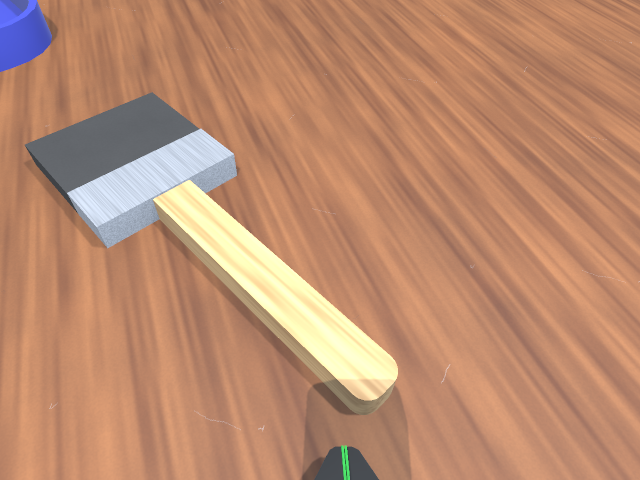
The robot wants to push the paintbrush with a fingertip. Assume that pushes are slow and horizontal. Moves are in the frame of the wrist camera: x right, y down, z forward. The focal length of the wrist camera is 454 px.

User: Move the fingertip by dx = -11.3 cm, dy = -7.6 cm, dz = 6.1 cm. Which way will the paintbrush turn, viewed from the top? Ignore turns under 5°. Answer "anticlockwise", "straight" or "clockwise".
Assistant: clockwise
